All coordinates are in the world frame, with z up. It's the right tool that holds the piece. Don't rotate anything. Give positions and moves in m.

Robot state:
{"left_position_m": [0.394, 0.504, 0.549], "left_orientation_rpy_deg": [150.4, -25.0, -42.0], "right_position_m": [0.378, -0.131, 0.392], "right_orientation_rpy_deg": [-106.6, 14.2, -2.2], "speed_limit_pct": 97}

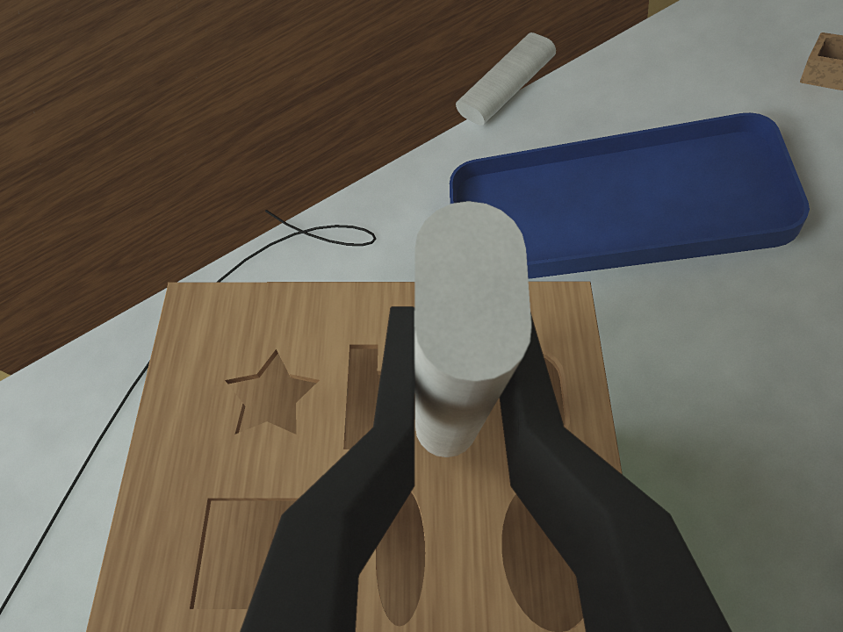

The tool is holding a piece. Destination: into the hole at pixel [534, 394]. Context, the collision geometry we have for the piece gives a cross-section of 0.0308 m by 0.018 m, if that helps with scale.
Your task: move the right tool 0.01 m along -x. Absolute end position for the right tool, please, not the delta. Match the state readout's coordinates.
[0.368, -0.131, 0.392]
